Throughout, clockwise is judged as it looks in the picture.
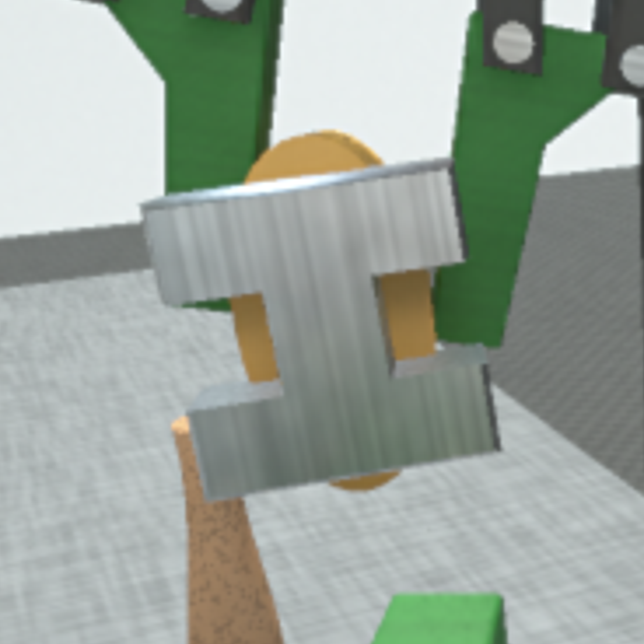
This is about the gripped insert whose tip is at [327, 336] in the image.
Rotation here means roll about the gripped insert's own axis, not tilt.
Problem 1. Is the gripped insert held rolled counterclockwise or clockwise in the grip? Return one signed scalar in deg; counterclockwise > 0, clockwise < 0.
16.9
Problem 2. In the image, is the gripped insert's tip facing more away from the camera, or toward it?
Toward
